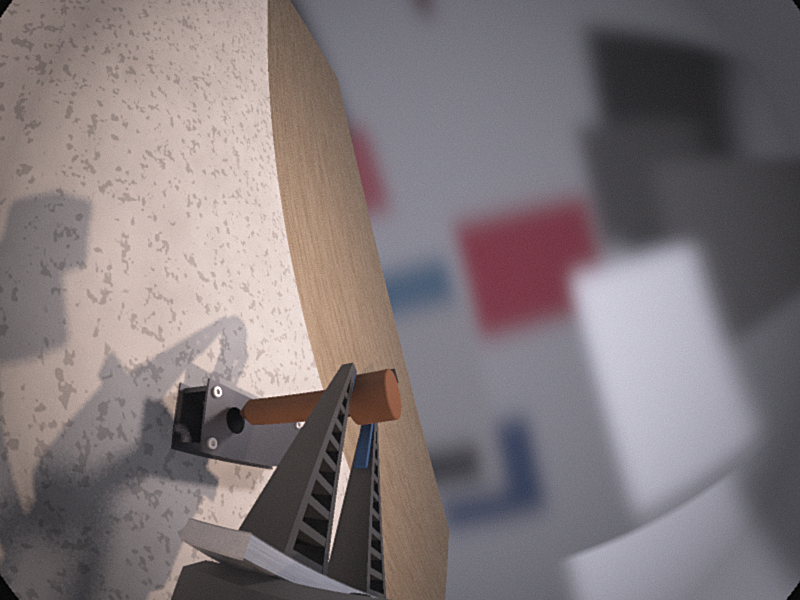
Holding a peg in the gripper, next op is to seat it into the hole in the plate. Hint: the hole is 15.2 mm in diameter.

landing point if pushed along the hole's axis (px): [240, 413]
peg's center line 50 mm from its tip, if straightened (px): [318, 405]
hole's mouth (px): [235, 420]

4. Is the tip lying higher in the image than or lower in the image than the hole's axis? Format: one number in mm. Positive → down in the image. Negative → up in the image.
-4

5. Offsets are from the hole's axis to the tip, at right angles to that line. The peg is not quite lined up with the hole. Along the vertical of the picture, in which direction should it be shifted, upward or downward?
Downward
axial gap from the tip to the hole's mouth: 1 mm

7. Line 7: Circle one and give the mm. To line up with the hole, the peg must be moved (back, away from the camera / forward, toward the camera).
Forward, toward the camera, 4 mm

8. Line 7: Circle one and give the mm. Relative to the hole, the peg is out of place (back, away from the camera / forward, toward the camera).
Back, away from the camera, 4 mm
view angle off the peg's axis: 47 deg
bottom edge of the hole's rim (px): [237, 434]
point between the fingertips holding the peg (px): [360, 390]
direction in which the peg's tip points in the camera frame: [-0.96, 0.24, 0.15]
